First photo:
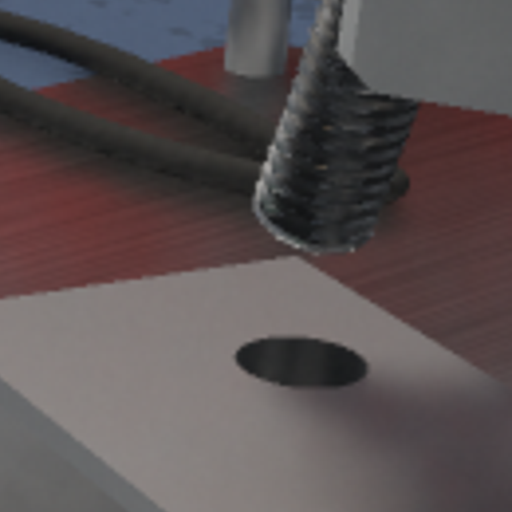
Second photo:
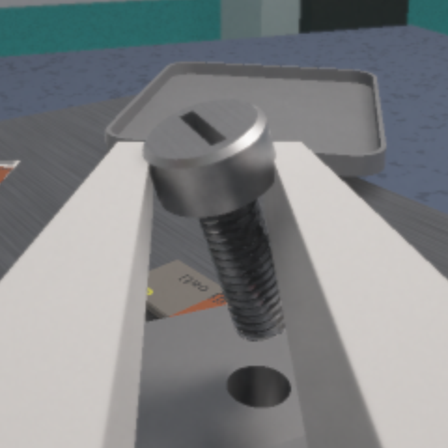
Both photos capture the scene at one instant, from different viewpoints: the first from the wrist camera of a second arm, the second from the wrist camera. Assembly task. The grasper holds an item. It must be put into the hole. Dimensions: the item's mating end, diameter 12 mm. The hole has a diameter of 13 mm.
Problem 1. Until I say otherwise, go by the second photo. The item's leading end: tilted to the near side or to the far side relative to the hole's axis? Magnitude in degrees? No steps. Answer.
far side, 10°
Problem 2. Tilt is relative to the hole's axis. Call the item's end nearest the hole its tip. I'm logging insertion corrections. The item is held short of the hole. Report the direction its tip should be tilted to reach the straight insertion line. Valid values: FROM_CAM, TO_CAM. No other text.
TO_CAM
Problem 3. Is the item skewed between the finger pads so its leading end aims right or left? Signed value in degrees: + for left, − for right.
-16
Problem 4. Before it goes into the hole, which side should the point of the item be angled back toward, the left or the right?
It should be angled back toward the left.
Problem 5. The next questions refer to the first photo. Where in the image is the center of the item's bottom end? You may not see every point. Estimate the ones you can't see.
(311, 219)
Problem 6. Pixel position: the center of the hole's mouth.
(301, 362)
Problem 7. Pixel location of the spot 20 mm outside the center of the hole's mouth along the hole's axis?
(324, 163)
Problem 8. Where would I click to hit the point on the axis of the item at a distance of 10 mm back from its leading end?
(342, 131)
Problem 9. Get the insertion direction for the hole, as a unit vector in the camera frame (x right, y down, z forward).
[-0.04, 0.87, 0.49]
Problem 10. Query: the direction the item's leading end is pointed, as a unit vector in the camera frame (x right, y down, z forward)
[-0.20, 0.69, 0.69]
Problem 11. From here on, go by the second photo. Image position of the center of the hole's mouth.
(258, 385)
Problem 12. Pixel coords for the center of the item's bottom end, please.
(263, 321)
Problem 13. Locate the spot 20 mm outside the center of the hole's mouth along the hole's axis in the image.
(260, 296)
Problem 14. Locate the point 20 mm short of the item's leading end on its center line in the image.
(237, 239)
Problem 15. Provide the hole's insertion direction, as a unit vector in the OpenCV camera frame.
[0.00, 0.97, 0.23]
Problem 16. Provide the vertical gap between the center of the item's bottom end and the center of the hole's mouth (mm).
14.3 mm
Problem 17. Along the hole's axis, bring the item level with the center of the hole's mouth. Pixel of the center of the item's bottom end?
(261, 384)
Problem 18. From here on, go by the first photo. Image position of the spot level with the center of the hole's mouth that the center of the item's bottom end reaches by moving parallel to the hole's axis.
(295, 359)
